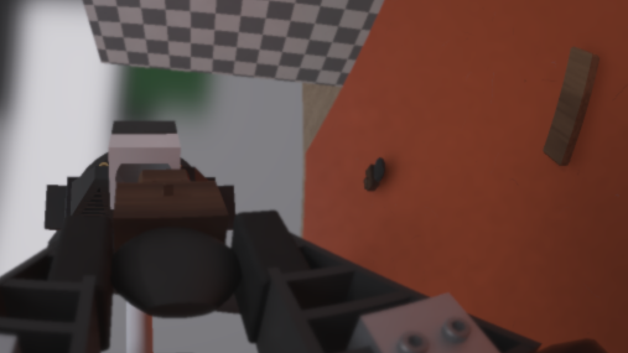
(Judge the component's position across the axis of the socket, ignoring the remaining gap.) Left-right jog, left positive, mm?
5.3 mm

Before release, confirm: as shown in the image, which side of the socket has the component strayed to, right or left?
Right

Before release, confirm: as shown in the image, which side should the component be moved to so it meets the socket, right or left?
Left
